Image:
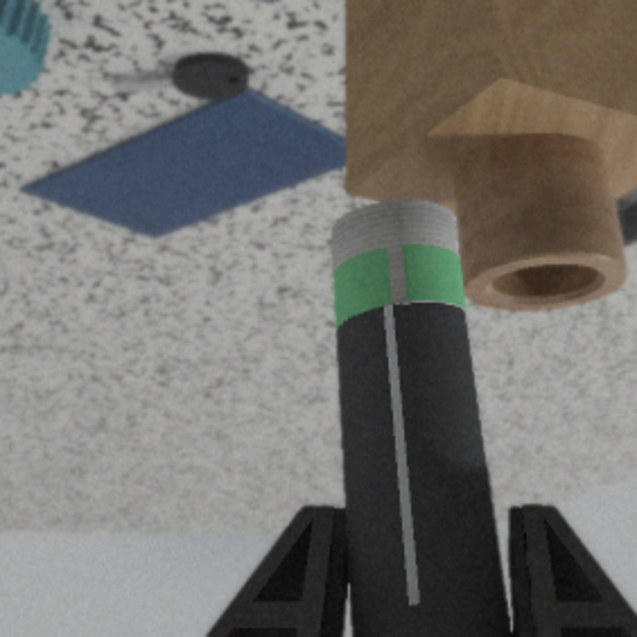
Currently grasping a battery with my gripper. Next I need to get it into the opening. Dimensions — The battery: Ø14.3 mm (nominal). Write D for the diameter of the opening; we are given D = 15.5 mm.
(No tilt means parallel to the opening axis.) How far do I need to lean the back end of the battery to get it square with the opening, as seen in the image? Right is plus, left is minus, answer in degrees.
-3.6°
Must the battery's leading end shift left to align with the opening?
No
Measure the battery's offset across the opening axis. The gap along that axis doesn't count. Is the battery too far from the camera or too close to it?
Too close to the camera, by 33.0 mm.
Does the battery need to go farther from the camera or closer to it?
Farther from the camera, by 33.0 mm.
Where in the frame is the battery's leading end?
(392, 222)
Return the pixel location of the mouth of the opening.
(545, 285)
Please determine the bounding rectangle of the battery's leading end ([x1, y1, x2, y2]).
[330, 196, 452, 246]
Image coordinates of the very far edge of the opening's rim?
(544, 302)
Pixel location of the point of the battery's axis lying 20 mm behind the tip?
(411, 420)
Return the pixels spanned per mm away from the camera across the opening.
2.3
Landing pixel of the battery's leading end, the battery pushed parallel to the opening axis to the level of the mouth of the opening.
(391, 206)
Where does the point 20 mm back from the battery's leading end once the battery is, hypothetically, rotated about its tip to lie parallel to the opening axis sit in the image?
(399, 422)
